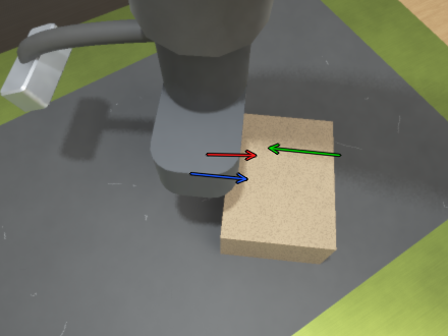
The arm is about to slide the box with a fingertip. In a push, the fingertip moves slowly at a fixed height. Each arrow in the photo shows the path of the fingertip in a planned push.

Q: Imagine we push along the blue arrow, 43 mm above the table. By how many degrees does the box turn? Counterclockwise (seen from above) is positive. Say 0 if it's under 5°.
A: 0
